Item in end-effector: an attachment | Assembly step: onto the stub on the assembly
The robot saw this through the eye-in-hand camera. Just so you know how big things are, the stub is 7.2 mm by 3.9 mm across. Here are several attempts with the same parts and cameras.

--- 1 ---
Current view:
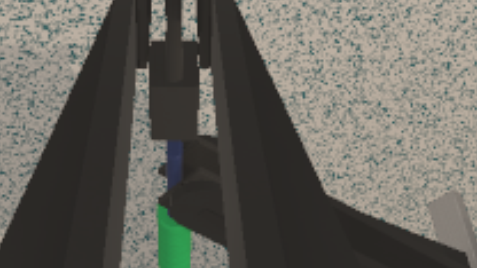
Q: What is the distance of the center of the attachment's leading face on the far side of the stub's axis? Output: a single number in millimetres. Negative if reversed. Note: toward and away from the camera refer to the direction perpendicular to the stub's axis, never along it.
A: 0.0
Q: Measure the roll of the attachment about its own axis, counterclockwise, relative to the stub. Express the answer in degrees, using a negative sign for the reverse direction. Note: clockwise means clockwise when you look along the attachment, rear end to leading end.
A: 0
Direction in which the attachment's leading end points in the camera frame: [0.02, 0.78, 0.62]

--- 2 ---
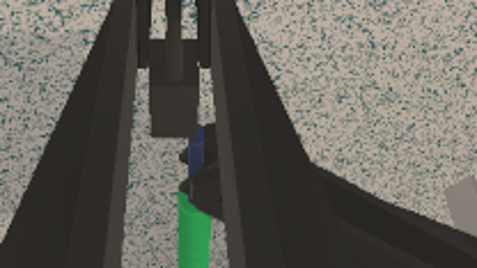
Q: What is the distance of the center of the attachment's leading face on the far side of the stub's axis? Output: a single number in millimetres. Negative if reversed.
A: -0.4
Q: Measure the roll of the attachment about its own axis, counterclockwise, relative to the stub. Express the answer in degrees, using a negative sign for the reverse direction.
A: 0
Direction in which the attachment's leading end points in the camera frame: [0.02, 0.77, 0.64]

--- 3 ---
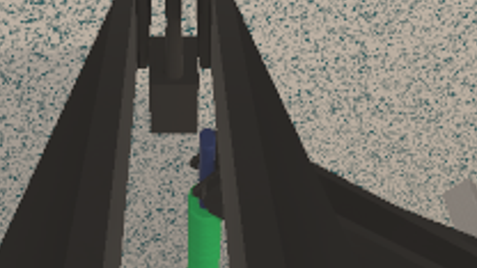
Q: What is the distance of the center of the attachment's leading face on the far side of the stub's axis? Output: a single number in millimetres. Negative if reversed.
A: -1.7
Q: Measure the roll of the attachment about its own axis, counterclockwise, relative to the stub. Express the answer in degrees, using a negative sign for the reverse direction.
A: -2
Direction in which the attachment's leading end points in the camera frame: [0.02, 0.74, 0.67]

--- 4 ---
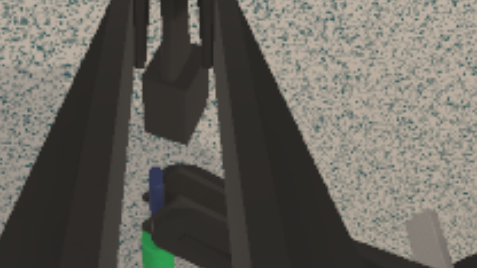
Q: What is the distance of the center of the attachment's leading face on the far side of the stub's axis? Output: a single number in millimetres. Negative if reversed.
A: -3.2
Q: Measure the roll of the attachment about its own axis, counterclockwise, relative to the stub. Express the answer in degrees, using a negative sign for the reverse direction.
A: -22
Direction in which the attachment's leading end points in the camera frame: [0.02, 0.78, 0.62]
